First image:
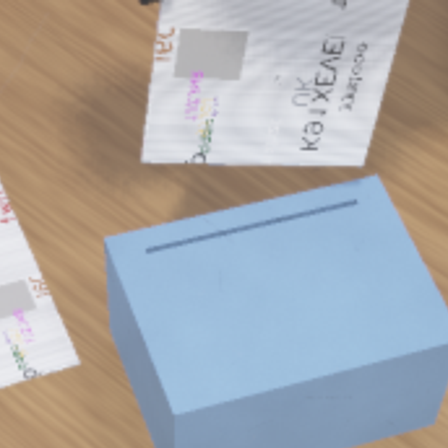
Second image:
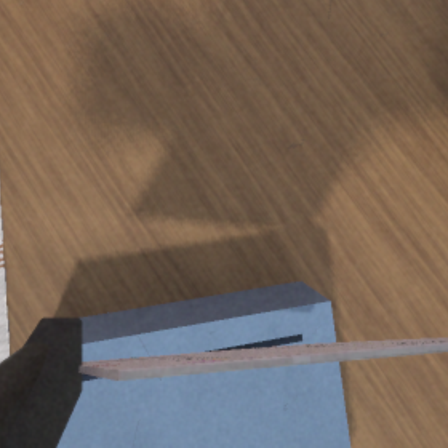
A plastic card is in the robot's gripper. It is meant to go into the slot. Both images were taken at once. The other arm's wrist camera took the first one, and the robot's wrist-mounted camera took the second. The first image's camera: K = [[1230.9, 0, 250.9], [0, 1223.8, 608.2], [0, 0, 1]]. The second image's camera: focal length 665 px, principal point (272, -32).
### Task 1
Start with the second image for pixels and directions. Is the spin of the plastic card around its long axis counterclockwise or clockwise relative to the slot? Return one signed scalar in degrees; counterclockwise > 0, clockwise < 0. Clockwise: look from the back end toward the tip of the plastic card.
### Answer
-6
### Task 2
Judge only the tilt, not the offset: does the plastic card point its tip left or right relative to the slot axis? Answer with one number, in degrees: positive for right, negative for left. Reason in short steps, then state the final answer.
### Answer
Tip at (193, 355)
50 mm back along its center line: (268, 354)
If it were straight, that would be at (210, 441)
The difference has a component of 57.9 px right
At about 6.8 px/mm, that's 57.9 / 6.8 = 8.5 mm
Its back end leans asin(8.5 / 50) = 10° that way, so its tip points left
Answer: -10
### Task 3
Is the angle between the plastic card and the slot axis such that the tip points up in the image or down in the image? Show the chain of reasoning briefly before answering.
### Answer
Tip at (193, 355)
50 mm back along its center line: (268, 354)
If it were straight, that would be at (210, 441)
The difference has a component of 80.1 px up in the image
At about 7.85 px/mm, that's 80.1 / 7.85 = 10.2 mm
Its back end leans asin(10.2 / 50) = 12° that way, so its tip points down in the image
Answer: down
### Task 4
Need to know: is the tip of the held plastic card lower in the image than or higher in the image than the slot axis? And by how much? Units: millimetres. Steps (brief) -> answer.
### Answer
Tip at (193, 355), slot at (188, 358)
Gap along the axis ≈ 16.0 mm
Pushed straight in, it lands at (190, 338)
Its miss has a component of 19.5 px up in the image
Scale that way ≈ 4.82 px/mm
Offset = 19.5 / 4.82 = 4.0 mm
Answer: higher, 4.0 mm
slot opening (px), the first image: (253, 226)
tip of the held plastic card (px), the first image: (254, 163)
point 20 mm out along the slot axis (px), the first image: (259, 164)
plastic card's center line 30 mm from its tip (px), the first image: (280, 38)
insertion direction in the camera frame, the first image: [-0.06, 0.43, 0.90]
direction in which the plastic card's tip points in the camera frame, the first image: [-0.18, 0.62, 0.76]
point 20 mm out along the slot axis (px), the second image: (192, 382)
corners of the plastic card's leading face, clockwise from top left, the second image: (68, 362), (305, 344), (305, 348), (67, 368)
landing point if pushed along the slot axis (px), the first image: (250, 213)
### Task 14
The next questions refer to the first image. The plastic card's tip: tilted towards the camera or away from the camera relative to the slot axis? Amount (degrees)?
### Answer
towards, 14°
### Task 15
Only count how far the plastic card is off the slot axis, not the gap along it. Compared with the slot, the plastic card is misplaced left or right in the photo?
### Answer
Left
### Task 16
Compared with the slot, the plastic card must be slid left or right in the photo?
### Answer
Right
